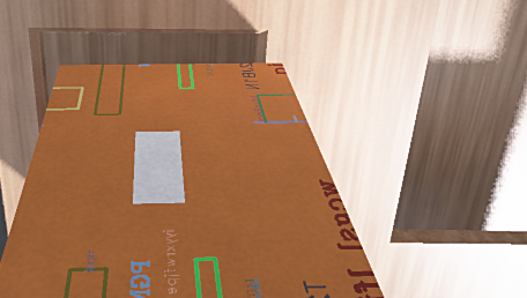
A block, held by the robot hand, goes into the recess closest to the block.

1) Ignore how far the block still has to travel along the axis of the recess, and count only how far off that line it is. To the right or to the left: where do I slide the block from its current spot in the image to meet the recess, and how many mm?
To the left, 5 mm
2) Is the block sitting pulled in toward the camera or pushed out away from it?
Pushed out away from the camera, 3 mm.
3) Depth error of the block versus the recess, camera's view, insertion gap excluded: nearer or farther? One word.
farther
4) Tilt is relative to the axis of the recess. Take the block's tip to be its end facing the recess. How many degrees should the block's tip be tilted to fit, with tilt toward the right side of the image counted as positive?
2°
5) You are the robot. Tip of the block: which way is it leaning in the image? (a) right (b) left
b
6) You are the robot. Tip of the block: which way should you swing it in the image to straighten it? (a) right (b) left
a
